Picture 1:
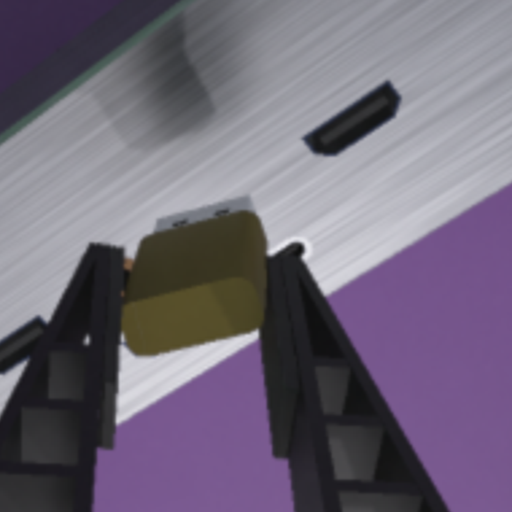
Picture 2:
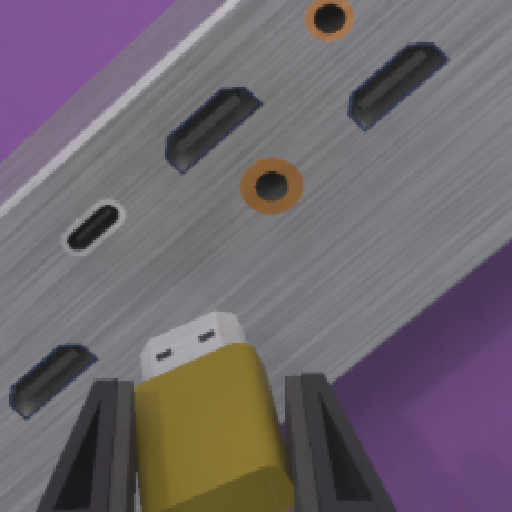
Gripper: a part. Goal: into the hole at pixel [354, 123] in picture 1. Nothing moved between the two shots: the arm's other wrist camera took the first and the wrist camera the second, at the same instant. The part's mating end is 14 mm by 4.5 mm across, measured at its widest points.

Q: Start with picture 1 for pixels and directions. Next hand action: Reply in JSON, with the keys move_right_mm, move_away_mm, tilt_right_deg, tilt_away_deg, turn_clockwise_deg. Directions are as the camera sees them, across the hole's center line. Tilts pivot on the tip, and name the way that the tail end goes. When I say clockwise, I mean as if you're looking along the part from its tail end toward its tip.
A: {"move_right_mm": 23.3, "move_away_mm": -6.3, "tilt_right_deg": 5, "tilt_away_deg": 8, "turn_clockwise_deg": -20}
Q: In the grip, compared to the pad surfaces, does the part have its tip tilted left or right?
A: Right
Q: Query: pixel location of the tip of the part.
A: [208, 219]
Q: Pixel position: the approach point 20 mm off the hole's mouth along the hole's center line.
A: [375, 189]
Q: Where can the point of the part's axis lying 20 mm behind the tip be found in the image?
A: [196, 281]
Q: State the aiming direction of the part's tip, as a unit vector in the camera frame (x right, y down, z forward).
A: [0.11, -0.41, 0.90]
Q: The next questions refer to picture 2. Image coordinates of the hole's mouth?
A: [48, 377]
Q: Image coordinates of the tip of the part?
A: [188, 335]
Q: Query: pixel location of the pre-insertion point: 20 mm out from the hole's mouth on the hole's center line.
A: [32, 472]
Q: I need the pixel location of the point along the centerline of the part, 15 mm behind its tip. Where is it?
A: [203, 416]
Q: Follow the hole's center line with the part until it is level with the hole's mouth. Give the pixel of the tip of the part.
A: [188, 298]
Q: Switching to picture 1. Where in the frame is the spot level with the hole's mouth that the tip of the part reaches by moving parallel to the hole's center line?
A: [206, 189]
